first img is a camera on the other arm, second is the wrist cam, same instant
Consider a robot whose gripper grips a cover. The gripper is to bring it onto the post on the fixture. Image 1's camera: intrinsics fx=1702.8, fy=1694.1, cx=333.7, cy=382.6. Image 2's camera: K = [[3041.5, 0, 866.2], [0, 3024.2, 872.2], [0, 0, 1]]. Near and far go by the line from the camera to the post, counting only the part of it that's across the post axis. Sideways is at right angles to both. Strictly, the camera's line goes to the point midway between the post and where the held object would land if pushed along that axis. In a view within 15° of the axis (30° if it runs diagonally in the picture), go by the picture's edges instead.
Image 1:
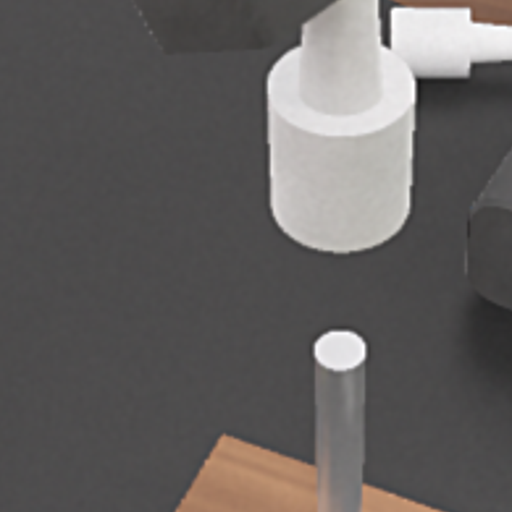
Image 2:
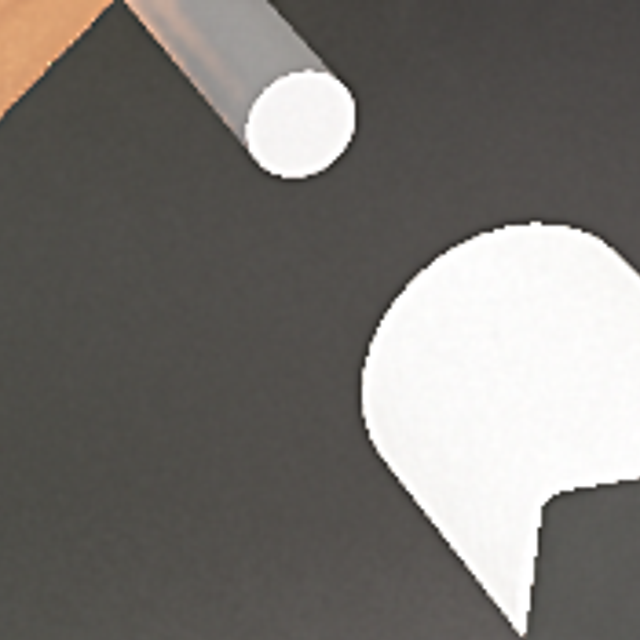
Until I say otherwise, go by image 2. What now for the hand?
It's lined up and straight, so guide it straight on.
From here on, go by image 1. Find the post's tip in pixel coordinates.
(340, 350)
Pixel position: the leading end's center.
(340, 204)
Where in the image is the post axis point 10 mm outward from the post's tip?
(340, 282)
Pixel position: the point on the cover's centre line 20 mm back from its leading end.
(341, 29)
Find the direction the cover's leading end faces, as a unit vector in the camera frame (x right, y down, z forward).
[0.00, 0.63, 0.78]
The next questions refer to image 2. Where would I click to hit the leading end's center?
(503, 360)
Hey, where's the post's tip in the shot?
(301, 124)
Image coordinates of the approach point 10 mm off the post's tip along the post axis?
(395, 233)
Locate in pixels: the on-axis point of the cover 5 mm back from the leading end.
(559, 425)
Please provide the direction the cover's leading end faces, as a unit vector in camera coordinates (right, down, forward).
[-0.50, -0.61, 0.61]
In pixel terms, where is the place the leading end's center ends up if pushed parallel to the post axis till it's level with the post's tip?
(301, 124)
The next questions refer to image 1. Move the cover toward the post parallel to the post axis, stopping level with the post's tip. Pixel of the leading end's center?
(340, 350)
